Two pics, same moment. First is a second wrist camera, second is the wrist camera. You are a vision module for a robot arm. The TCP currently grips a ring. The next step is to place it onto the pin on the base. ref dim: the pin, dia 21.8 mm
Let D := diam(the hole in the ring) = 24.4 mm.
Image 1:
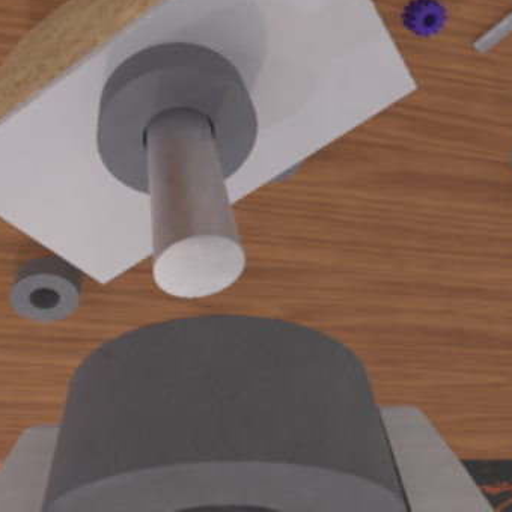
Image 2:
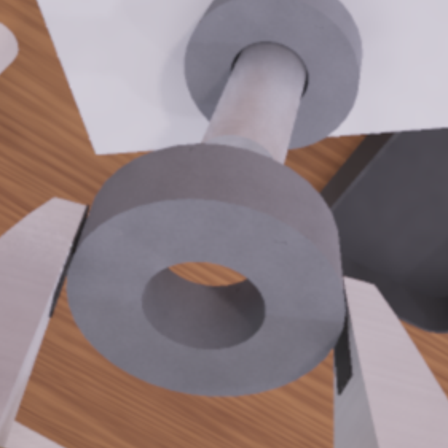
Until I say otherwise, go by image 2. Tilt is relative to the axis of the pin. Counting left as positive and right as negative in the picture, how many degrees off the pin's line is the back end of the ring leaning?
-8°
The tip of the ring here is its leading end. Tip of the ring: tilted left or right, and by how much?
Left by 8°
